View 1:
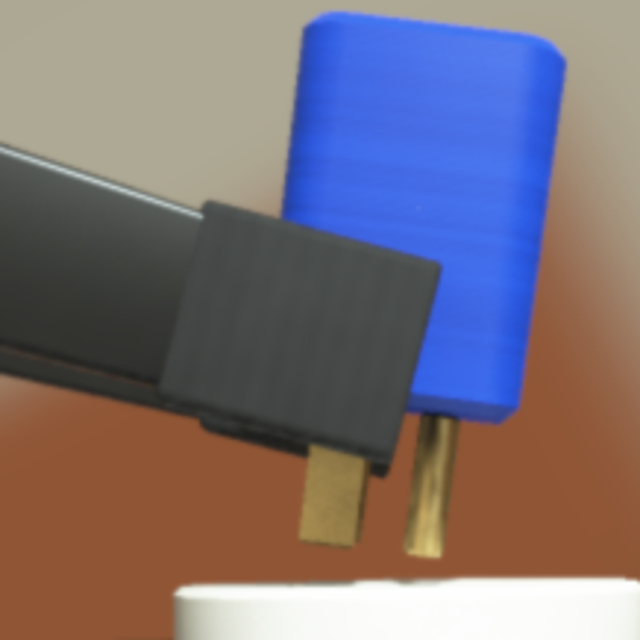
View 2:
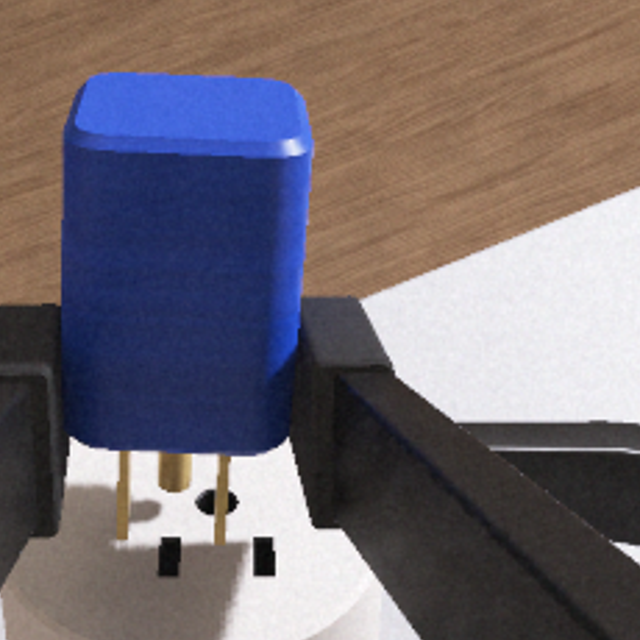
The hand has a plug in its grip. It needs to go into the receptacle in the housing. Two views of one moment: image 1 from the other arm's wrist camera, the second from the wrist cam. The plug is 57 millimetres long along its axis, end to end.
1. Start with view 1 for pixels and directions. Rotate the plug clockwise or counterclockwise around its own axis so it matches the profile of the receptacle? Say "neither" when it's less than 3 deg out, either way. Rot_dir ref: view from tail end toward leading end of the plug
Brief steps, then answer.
Across its leading end, its midline runs from (305, 539) to (441, 557)
Matched to the receptacle, that would run from (305, 539) to (441, 557)
So it's rolled about 0°
Answer: neither
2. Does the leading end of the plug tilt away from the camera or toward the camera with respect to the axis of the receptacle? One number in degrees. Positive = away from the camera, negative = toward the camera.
4
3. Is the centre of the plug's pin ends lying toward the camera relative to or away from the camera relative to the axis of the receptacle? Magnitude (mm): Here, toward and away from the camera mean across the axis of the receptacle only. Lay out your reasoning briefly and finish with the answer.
View 1: leading end at (373, 548), receptacle at (374, 585)
View 2: leading end at (172, 509), receptacle at (216, 530)
Let g be the gap along the axis, d the offset away from view 1's camera, and s the offset to the right in view 1
s ≈ -0.1 mm
In view 1 it looks 4.3 mm out along the axis: 1.0 g + 0.02 d = 4.3
In view 2 it looks -6.0 mm across the axis (right is positive): -1.0 d - 0.04 s = -6.0
Solving: g = 4.2 mm, d = 6.0 mm
Answer: 6.0 mm away
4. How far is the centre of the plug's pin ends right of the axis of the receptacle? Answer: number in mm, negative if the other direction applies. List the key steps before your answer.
Leading end at (373, 548), receptacle at (374, 585)
Gap along the axis ≈ 4.2 mm
Pushed straight in, it lands at (373, 584)
Its miss has a component of 0.8 px left
Scale that way ≈ 8.52 px/mm
Offset = 0.8 / 8.52 = 0.1 mm
Answer: -0.1
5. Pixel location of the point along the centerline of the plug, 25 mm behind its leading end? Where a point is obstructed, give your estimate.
(400, 336)
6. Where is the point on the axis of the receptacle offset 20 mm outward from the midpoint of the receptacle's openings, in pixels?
(372, 410)
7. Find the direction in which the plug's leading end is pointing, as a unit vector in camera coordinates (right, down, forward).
[-0.13, 0.99, 0.11]
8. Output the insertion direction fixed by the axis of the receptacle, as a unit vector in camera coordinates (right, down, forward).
[0.01, 1.00, 0.04]
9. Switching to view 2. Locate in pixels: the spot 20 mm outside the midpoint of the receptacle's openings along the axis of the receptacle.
(214, 414)
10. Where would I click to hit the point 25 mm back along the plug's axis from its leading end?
(179, 344)
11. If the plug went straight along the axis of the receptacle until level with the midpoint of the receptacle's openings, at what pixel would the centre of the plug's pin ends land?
(173, 532)
